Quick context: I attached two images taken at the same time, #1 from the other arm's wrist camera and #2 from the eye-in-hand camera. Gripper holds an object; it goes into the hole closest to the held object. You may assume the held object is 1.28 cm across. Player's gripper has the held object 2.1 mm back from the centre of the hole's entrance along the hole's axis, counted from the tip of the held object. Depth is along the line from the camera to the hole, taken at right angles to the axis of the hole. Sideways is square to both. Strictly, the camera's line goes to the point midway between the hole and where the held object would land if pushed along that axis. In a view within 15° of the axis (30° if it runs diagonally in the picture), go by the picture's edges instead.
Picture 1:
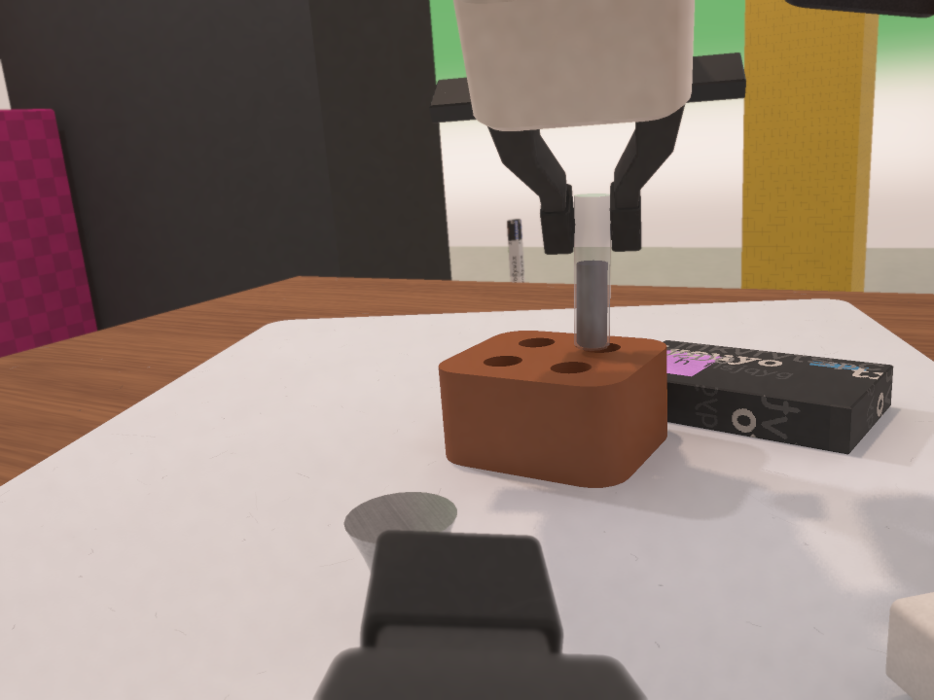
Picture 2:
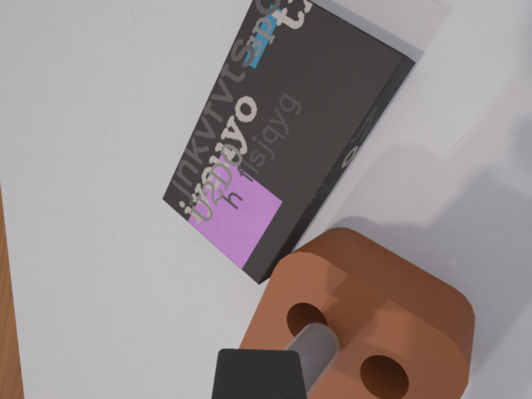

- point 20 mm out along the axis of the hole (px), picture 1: (599, 294)
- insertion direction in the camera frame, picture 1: [0.07, 0.96, 0.26]
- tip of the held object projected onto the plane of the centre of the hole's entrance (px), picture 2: (323, 338)
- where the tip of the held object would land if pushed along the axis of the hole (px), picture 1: (591, 352)
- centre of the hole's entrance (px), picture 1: (601, 347)
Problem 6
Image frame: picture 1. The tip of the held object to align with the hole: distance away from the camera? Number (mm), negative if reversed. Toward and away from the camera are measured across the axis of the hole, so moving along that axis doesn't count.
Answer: 6
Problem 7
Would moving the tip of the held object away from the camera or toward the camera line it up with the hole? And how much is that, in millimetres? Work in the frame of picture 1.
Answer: away, 6 mm
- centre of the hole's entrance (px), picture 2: (306, 324)
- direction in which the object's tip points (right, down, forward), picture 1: [0.04, 0.96, 0.27]
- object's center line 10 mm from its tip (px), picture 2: (308, 357)
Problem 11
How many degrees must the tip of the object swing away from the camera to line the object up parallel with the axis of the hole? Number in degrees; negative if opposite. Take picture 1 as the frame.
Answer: -0.5
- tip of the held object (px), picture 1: (591, 346)
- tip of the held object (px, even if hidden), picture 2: (320, 342)
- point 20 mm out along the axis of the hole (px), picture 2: (277, 355)
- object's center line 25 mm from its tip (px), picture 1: (592, 278)
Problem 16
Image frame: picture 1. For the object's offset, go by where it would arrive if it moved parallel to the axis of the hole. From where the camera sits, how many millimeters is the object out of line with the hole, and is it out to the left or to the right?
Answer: 3 mm, to the left
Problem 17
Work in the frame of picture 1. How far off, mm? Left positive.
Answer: 3 mm
